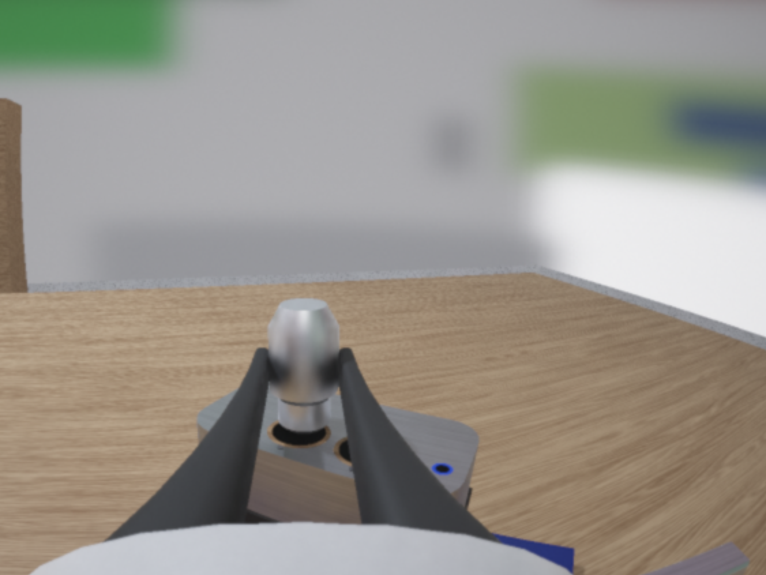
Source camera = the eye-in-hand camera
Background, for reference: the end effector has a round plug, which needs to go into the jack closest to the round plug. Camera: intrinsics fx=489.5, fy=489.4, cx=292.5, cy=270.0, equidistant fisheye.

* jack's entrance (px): (298, 431)
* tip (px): (304, 425)
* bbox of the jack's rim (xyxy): [271, 418, 326, 445]
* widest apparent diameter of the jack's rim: 55 px
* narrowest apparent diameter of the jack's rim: 27 px
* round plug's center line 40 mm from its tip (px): (303, 309)
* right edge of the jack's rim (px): (326, 432)
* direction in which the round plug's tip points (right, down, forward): [0.01, 0.98, 0.20]

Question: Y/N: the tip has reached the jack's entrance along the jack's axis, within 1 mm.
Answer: yes
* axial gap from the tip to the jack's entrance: 0.4 mm
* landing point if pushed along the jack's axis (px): (304, 426)

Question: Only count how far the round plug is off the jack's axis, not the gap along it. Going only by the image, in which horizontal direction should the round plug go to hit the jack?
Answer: Leftward

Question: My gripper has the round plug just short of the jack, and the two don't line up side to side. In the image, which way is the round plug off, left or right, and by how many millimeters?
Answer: Right, 1.7 mm

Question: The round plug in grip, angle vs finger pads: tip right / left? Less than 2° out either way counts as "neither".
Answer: neither

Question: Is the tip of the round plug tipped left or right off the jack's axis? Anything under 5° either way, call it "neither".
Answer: neither

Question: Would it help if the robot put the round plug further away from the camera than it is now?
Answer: No
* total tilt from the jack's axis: 2°
